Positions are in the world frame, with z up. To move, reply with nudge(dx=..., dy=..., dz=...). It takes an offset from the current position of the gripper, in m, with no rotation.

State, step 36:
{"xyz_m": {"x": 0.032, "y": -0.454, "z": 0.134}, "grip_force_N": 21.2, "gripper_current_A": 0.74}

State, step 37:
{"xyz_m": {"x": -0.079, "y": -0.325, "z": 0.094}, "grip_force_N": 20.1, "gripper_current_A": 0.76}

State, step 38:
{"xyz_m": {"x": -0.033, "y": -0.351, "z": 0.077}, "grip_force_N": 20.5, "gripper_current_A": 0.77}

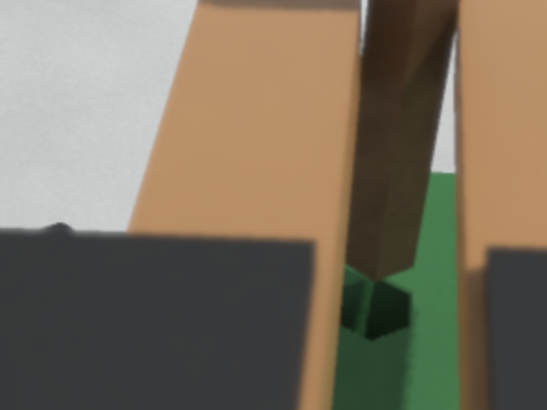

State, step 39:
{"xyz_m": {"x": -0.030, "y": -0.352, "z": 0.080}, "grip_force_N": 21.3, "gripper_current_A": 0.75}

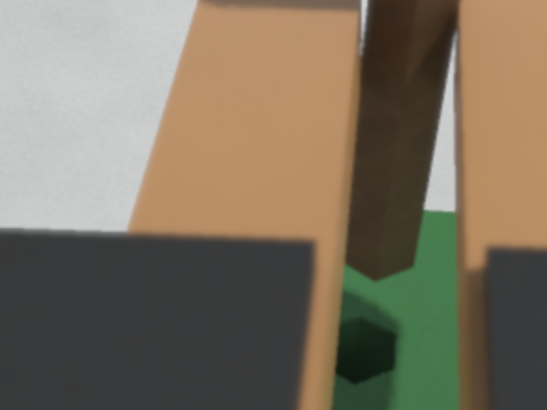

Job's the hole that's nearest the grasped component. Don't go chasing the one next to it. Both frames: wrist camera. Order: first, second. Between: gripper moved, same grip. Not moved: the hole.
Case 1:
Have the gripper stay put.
nudge(dx=0.000, dy=0.000, dz=0.000)

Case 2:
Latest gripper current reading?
0.75 A

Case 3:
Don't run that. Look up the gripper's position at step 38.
{"x": -0.033, "y": -0.351, "z": 0.077}
